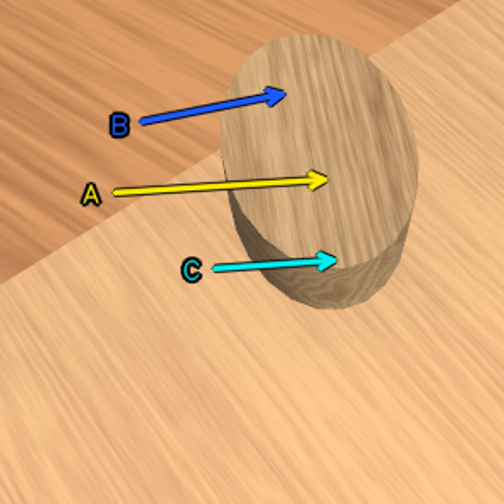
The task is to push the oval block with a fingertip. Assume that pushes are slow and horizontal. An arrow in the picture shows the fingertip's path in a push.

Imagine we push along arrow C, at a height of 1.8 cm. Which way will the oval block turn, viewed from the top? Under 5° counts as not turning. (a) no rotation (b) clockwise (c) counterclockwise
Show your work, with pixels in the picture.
The push goes from (215, 268) to (333, 260).
In the picture, it goes mostly right.
The center of mass is at (317, 164). Projected to the push's height, it's at (317, 159).
The push's line passes below the center of mass.
Pushing right, below the center of mass, turns it counterclockwise.
Answer: c
